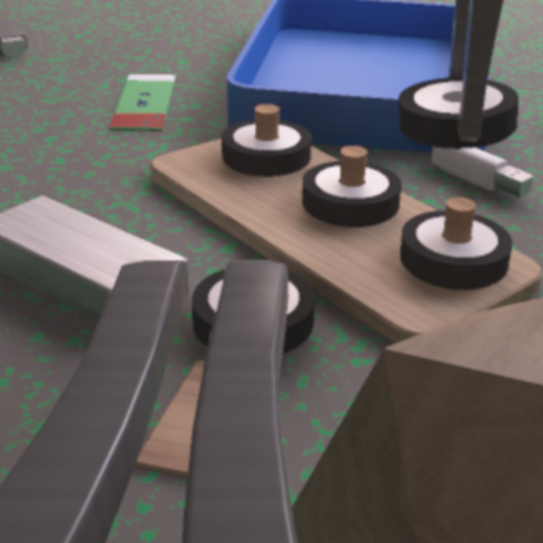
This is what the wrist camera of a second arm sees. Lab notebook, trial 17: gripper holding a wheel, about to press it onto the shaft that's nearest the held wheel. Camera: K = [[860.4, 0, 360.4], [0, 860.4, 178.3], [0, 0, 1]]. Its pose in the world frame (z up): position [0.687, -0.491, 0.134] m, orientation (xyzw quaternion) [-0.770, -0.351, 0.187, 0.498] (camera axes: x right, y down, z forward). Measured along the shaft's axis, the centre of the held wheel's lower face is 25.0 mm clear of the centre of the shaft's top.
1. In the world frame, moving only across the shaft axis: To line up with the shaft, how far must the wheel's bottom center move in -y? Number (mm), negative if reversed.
-2.5
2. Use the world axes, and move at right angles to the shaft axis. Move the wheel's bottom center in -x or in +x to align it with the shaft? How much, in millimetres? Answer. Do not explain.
+x, 2.7 mm
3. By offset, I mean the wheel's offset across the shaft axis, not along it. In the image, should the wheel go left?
No
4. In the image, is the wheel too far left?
Yes
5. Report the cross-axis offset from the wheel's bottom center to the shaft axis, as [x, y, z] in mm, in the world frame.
[2.7, 2.5, 0.0]
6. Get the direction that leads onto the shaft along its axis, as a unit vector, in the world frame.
[0.00, 0.00, -1.00]
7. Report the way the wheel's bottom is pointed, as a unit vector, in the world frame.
[0.07, 0.08, -0.99]
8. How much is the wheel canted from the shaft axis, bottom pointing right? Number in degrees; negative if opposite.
6
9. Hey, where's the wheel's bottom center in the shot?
(457, 126)
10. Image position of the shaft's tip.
(461, 203)
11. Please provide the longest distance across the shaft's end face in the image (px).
29 px
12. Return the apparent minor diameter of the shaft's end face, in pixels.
13 px
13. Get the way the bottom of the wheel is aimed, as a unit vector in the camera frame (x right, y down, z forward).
[0.04, 0.90, 0.43]
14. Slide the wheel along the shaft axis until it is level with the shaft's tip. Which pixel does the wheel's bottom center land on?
(448, 202)
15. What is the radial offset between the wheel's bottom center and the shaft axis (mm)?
3.7 mm
